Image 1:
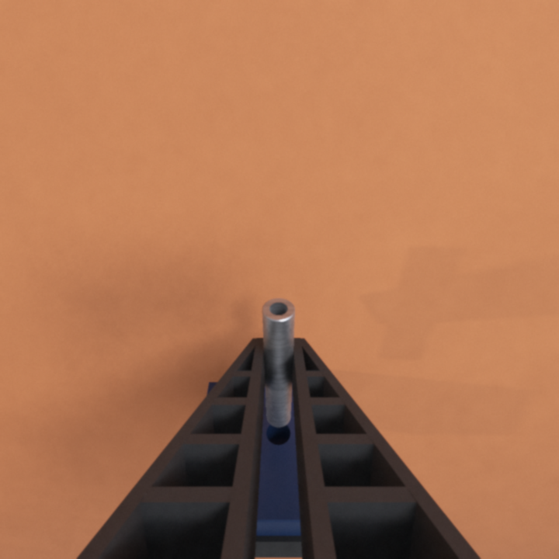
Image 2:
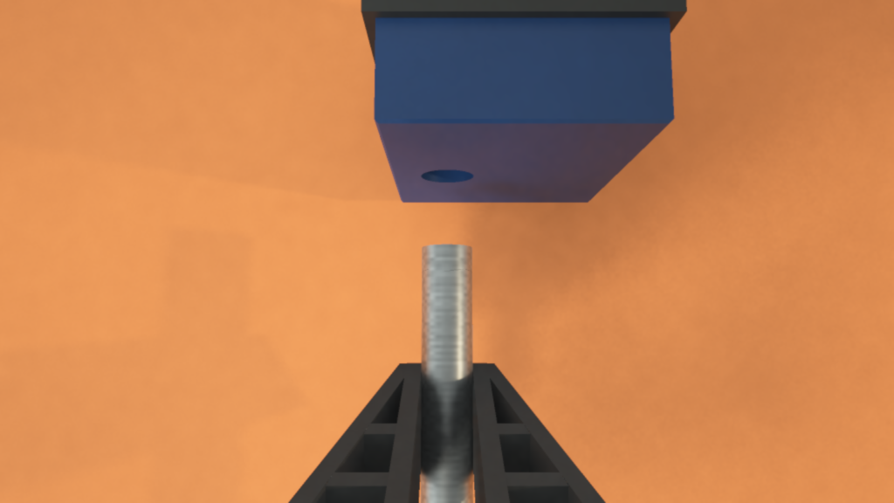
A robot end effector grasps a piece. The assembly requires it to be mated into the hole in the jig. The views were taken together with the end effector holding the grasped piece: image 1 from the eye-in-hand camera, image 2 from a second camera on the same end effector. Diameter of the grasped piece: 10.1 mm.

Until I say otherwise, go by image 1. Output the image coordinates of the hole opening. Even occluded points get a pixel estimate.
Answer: (278, 432)
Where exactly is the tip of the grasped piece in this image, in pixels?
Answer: (278, 415)
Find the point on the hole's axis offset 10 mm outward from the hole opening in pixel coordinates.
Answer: (278, 421)
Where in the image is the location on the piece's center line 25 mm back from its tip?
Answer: (278, 380)
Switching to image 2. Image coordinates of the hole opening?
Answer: (447, 176)
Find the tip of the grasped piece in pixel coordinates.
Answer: (447, 247)
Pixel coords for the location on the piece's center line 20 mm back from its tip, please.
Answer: (447, 348)
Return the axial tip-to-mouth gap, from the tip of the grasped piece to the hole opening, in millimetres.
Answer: 14.6
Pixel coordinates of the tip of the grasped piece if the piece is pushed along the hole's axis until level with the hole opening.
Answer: (447, 176)
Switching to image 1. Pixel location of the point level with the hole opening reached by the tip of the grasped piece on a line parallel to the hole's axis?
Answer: (278, 433)
